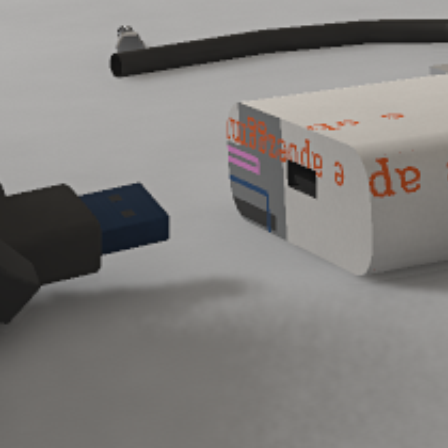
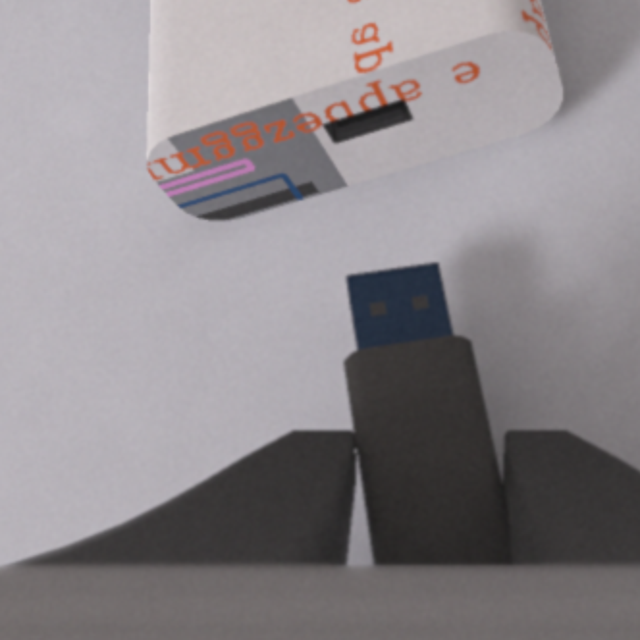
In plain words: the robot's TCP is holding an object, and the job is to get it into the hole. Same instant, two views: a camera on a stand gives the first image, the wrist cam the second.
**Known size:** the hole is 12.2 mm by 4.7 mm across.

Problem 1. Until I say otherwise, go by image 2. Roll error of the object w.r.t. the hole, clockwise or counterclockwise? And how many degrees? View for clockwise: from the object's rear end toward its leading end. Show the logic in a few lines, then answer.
Across its leading end, its midline runs from (346, 283) to (438, 269)
Matched to the hole, that would run from (349, 290) to (436, 262)
So it's rolled about 17° clockwise
Answer: 17° clockwise
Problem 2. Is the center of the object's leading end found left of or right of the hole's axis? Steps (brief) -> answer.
Leading end at (392, 276), hole at (368, 121)
Gap along the axis ≈ 25.5 mm
Pushed straight in, it lands at (374, 127)
Its miss has a component of 5.4 px right
Scale that way ≈ 7.13 px/mm
Offset = 5.4 / 7.13 = 0.8 mm
Answer: right
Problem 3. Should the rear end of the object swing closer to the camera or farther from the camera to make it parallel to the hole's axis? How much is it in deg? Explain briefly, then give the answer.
If it were straight, the object would be seen about 56° from end-on
It's seen about 59° from end-on
Its rear end leans 59 - 56 = 3° farther from the camera, so its leading end points closer to the camera
Answer: 3° closer
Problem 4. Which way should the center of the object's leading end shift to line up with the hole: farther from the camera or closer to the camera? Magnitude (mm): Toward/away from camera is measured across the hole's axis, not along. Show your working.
Image 2: leading end at (392, 276), hole at (368, 121)
Image 1: leading end at (155, 210), hole at (301, 178)
Let g be the gap along the axis, d the offset away from image 2's camera, and s the offset to the right in image 2
s ≈ 0.8 mm
In image 2 it looks 19.7 mm out along the axis: 0.74 g + 0.67 d = 19.7
In image 1 it looks 1.4 mm across the axis (down is positive): 0.88 d + 0.48 s = 1.4
Solving: g = 25.6 mm, d = 1.2 mm
Answer: 1.2 mm closer
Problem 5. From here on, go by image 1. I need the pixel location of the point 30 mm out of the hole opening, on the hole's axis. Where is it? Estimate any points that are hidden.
(126, 206)
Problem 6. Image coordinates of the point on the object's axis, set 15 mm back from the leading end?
(65, 230)
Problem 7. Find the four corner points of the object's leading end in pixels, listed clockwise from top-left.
(140, 181), (170, 215), (170, 240), (140, 205)
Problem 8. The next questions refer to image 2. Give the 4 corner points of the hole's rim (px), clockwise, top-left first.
(321, 124), (404, 98), (414, 119), (334, 144)
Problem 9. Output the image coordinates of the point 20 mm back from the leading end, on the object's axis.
(418, 417)
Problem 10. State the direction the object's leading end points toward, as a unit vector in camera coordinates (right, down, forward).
[-0.17, -0.87, 0.47]
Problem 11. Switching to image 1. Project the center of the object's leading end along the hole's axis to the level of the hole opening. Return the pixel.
(303, 187)
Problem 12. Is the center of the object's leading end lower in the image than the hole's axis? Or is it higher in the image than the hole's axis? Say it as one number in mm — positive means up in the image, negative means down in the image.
-1.4
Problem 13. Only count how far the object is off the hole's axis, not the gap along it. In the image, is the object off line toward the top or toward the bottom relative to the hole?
Toward the bottom
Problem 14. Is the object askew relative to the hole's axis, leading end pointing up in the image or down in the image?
up
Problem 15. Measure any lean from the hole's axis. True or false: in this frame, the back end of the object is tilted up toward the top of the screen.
False
